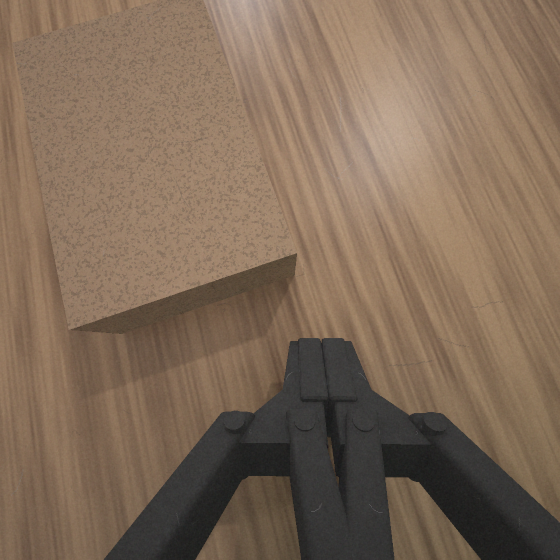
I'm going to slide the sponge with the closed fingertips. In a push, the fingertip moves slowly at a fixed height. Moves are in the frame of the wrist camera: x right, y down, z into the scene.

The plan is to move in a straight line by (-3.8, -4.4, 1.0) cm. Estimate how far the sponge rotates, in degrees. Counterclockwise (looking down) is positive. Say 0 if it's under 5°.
0

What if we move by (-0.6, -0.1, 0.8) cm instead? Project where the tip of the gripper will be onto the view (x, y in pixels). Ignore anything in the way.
(298, 347)

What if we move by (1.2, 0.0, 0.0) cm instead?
(357, 357)
